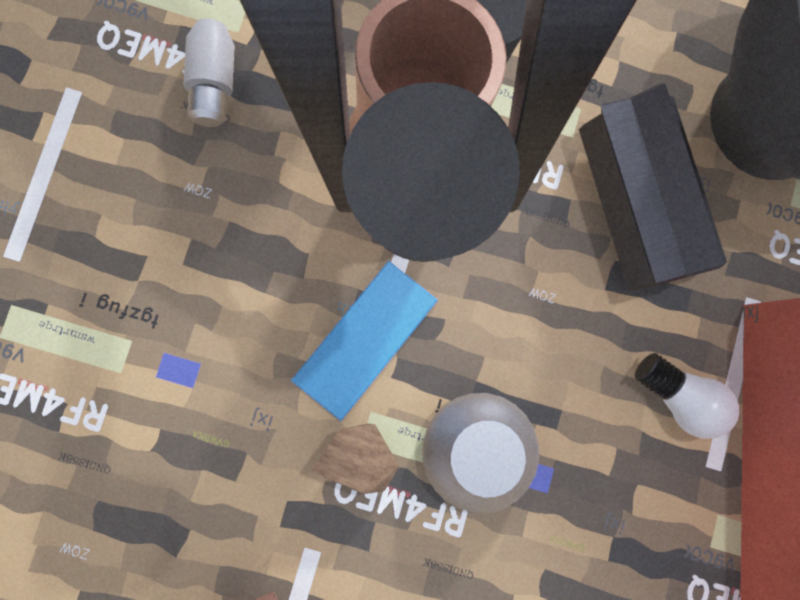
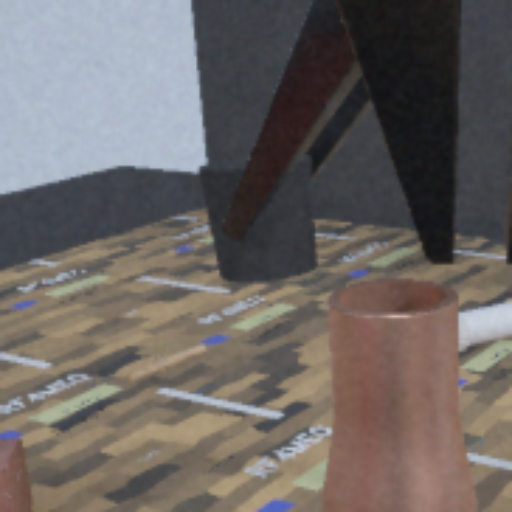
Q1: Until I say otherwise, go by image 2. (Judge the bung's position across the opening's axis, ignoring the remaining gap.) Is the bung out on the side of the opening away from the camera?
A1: Yes
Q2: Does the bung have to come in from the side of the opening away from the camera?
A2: Yes
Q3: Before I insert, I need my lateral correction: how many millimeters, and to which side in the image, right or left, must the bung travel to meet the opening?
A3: 32.7 mm, right
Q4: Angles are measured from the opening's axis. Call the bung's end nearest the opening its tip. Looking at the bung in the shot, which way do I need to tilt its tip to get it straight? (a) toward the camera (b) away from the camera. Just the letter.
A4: b
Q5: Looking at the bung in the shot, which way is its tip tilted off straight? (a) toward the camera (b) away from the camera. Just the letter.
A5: a
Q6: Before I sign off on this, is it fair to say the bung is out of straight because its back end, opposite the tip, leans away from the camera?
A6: Yes
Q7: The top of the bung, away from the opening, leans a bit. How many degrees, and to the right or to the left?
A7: 4° to the left
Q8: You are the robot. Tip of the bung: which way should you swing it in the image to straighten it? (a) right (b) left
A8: b
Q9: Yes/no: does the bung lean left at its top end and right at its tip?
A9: yes
